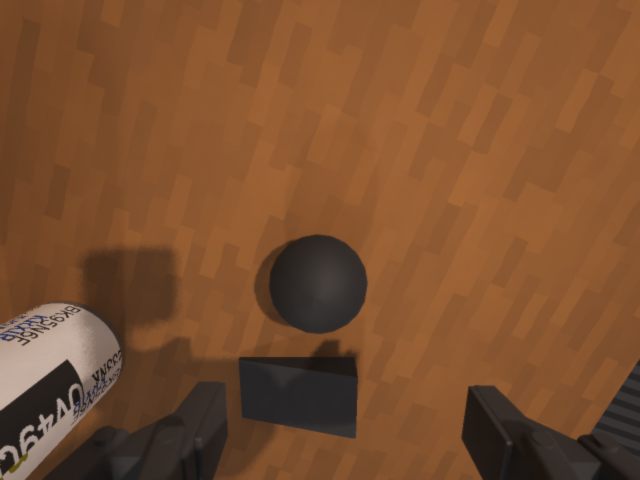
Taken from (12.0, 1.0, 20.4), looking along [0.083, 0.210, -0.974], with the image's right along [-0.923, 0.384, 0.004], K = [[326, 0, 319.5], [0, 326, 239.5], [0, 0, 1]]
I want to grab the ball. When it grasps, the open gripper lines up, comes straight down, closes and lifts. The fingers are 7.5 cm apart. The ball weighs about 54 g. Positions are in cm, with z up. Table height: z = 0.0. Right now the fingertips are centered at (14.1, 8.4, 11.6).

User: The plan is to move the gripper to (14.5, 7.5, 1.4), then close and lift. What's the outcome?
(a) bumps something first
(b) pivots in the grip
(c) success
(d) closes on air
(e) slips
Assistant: c

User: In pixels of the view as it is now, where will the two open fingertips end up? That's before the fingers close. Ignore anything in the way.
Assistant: (259, 278) and (381, 280)

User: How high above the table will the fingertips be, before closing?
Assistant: 1.4 cm

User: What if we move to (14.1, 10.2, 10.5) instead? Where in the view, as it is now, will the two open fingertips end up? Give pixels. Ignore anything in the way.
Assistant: (257, 428) and (466, 430)

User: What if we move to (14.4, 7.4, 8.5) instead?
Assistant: (229, 337) and (416, 339)
